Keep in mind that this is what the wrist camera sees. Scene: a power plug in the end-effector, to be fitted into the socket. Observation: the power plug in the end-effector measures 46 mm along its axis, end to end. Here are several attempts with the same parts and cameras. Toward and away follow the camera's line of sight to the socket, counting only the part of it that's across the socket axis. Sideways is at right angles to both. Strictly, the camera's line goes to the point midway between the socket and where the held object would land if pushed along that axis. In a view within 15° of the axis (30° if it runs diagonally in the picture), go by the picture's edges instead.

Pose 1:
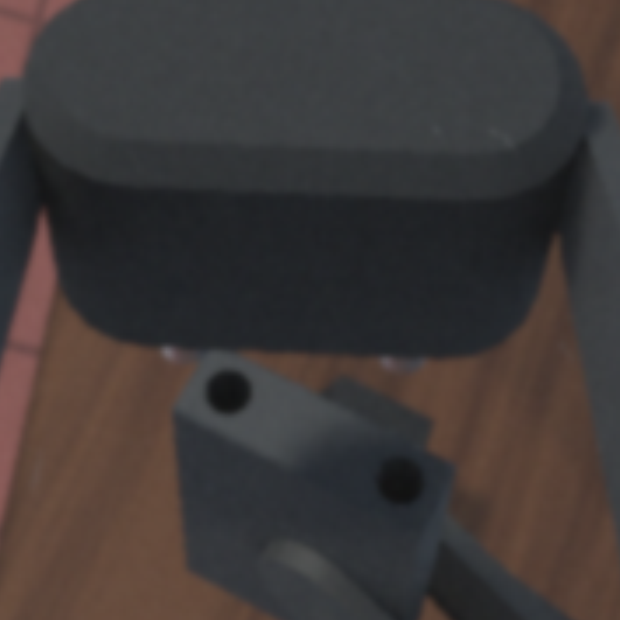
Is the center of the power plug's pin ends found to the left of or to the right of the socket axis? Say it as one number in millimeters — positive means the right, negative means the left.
-2.1

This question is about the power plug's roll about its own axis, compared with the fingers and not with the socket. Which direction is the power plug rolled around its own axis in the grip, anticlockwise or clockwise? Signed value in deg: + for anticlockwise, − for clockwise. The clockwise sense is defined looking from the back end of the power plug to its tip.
0.0

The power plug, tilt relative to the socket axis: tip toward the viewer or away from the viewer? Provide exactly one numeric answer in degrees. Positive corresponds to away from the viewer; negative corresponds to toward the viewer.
0.0

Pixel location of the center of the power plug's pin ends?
[294, 348]

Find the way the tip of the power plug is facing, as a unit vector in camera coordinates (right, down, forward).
[-0.01, 0.59, 0.81]

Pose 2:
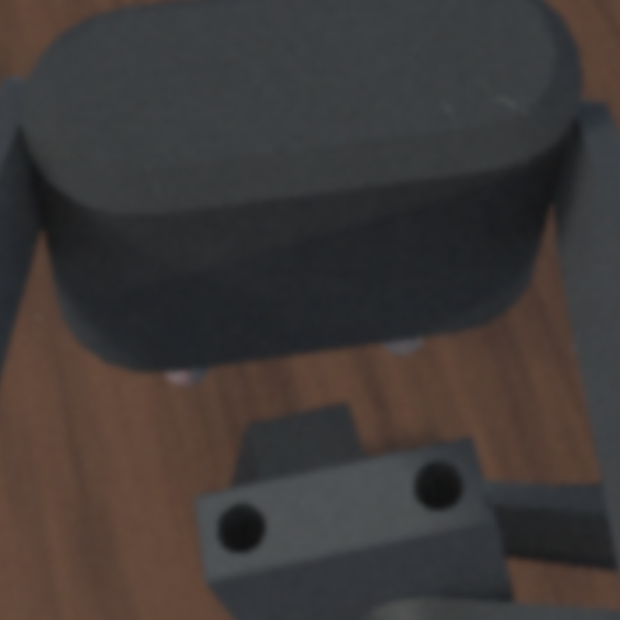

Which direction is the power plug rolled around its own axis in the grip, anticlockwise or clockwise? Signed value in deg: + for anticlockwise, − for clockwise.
11.0

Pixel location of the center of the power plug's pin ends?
[294, 348]

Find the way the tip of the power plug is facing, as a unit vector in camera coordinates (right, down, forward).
[-0.01, 0.59, 0.81]

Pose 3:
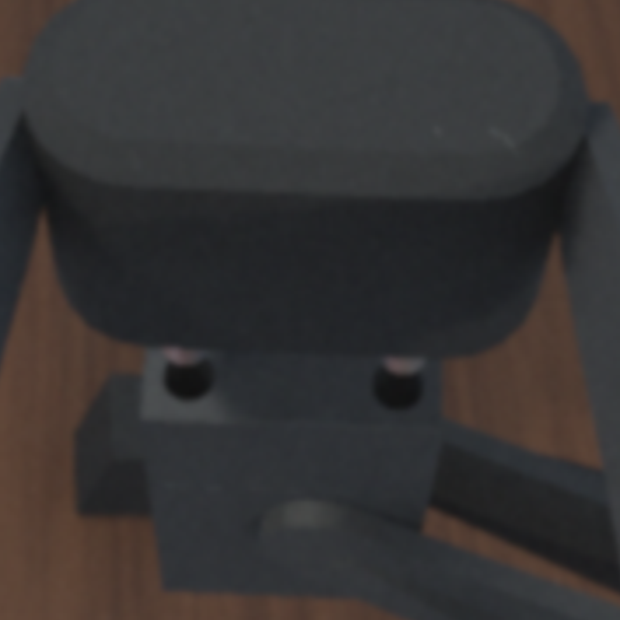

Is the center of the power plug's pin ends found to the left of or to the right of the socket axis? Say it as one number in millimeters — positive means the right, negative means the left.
0.0

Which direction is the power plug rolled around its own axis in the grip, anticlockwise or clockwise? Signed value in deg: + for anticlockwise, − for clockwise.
0.0

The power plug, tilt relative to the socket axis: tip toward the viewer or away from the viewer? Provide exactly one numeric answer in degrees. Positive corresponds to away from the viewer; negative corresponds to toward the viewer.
0.0

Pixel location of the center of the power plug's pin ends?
[294, 348]

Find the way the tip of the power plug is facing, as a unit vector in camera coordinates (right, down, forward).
[-0.01, 0.59, 0.81]

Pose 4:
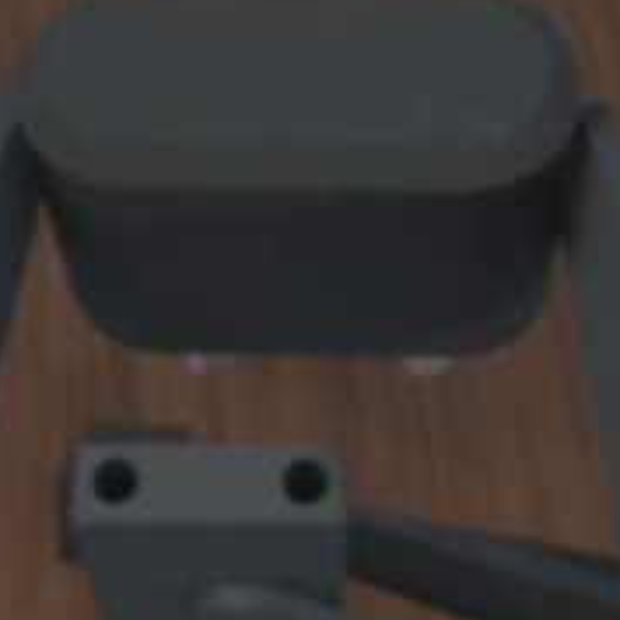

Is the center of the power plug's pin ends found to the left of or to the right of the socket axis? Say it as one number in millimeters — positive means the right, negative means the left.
10.4

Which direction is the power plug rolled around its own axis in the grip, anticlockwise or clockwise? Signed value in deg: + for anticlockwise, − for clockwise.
0.0

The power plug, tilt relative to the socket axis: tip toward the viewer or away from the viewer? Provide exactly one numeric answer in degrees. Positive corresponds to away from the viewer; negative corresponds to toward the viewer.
-0.8

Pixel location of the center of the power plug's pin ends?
[316, 353]

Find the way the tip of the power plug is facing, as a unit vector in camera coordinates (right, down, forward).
[0.04, 0.60, 0.80]

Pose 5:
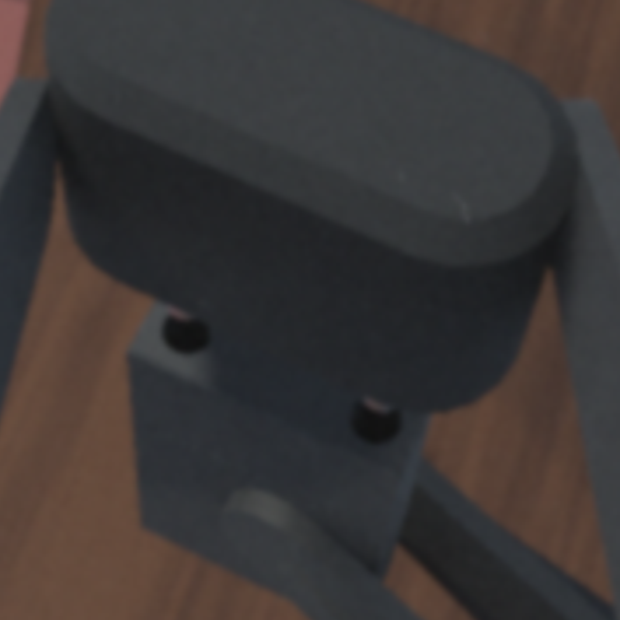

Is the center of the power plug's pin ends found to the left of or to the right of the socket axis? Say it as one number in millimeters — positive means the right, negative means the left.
0.1

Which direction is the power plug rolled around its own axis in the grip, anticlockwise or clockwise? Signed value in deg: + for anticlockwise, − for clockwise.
-23.2

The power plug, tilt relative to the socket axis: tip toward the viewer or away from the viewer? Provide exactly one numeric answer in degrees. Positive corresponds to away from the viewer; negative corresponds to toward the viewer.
0.0

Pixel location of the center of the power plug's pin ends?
[284, 343]

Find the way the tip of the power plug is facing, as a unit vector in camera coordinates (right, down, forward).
[-0.04, 0.58, 0.82]
